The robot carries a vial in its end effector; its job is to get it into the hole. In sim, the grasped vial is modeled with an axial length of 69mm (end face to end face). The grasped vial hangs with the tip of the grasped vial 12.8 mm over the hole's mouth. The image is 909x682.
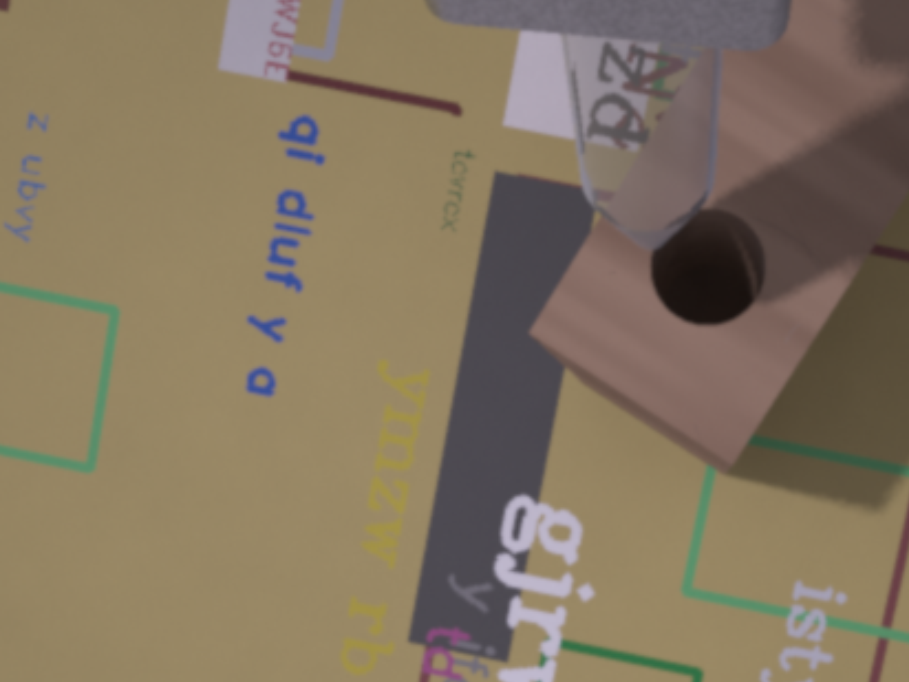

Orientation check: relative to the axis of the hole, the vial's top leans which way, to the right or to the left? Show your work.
Tip at [650, 236]
20 mm back along its center line: [645, 102]
If it were straight, that would be at [638, 178]
The difference has a component of 6.6 px to the right
At about 12.43 px/mm, that's 6.6 / 12.43 = 0.5 mm
Its top leans asin(0.5 / 20) = 1° that way, so its tip points to the left
Answer: Right

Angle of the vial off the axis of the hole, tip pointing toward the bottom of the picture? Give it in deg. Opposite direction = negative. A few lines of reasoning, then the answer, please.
Tip at [650, 236]
20 mm back along its center line: [645, 102]
If it were straight, that would be at [638, 178]
The difference has a component of 79.9 px toward the top of the picture
At about 12.81 px/mm, that's 79.9 / 12.81 = 6.2 mm
Its top leans asin(6.2 / 20) = 18° that way, so its tip points toward the bottom of the picture
Answer: 18

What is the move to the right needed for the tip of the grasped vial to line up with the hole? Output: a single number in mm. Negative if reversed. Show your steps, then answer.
Tip at [650, 236], hole at [707, 267]
Gap along the axis ≈ 12.8 mm
Pushed straight in, it lands at [656, 263]
Its miss has a component of 51.9 px to the left
Scale that way ≈ 9.14 px/mm
Offset = 51.9 / 9.14 = 5.7 mm
Answer: 5.7

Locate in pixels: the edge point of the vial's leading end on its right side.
[665, 236]

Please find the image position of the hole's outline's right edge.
[765, 266]

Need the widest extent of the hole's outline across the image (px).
118 px

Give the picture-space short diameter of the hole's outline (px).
114 px
